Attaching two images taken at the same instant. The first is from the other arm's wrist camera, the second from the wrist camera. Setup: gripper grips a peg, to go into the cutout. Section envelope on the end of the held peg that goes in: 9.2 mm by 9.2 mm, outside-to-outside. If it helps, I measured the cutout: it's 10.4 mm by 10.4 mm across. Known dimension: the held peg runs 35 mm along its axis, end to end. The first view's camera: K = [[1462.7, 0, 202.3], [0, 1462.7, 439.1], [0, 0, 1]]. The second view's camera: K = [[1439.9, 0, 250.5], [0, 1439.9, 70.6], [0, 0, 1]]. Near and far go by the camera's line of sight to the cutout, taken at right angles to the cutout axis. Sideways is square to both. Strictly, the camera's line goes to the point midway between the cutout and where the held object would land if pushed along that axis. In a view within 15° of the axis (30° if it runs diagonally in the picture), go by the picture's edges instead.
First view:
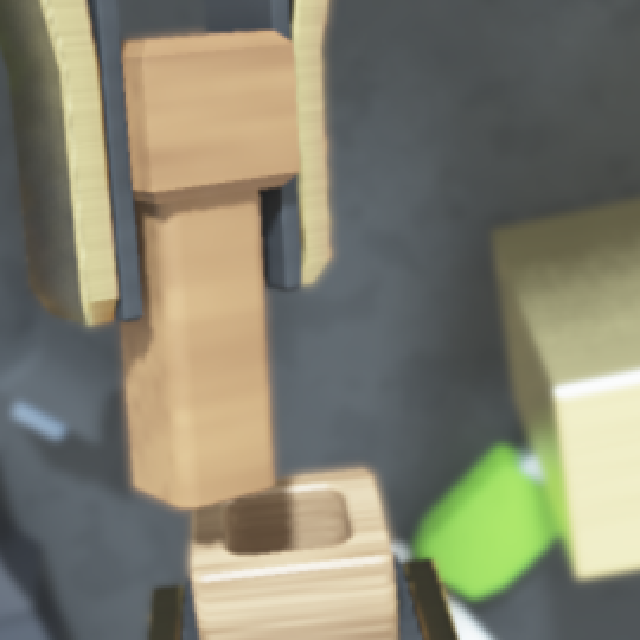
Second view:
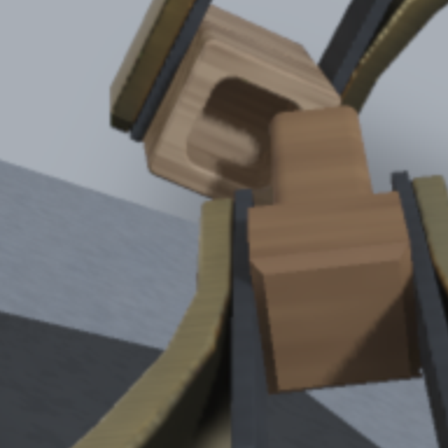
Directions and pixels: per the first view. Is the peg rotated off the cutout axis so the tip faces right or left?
Left
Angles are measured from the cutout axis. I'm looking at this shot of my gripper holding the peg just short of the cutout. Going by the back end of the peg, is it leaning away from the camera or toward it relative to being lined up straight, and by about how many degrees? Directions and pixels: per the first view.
Away from the camera, 9°
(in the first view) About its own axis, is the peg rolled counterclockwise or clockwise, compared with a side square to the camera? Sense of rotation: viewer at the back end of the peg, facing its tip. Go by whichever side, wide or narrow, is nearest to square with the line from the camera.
Counterclockwise
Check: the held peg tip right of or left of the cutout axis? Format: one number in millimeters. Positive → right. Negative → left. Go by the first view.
-6.4
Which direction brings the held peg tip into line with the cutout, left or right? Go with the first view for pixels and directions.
Right
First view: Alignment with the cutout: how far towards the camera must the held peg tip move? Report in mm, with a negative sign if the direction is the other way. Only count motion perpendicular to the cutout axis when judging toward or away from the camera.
-2.6
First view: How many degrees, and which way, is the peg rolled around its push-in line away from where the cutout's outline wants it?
33° counterclockwise.
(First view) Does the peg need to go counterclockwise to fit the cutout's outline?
No
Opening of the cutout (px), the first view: x=286, y=518
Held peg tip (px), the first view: x=203, y=487
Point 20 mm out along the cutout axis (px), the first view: x=260, y=294
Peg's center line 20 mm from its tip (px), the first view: x=186, y=239
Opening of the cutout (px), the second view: x=244, y=134
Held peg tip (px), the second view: x=317, y=148
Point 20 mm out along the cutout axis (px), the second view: x=270, y=196
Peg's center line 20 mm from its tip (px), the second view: x=327, y=239
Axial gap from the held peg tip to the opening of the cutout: 5.3 mm
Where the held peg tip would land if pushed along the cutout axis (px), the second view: x=308, y=134
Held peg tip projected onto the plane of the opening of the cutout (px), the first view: x=211, y=543
